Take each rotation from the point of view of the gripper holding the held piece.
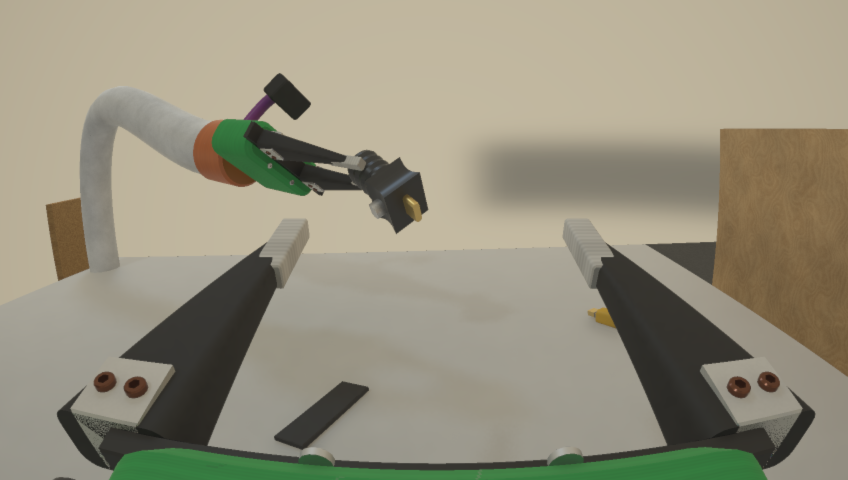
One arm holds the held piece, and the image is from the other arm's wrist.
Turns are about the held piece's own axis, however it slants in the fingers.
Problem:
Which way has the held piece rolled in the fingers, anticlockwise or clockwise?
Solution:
Anticlockwise
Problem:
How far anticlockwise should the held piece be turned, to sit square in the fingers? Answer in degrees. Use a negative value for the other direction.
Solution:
-19
